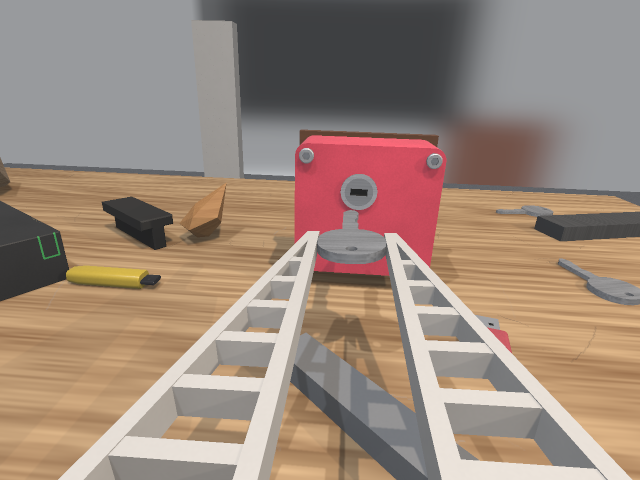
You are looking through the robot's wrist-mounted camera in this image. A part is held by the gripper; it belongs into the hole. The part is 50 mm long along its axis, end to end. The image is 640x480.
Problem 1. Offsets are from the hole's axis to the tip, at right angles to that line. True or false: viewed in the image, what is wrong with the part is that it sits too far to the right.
False
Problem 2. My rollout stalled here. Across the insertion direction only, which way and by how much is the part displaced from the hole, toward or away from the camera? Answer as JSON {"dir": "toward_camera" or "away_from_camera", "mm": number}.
{"dir": "away_from_camera", "mm": 7}
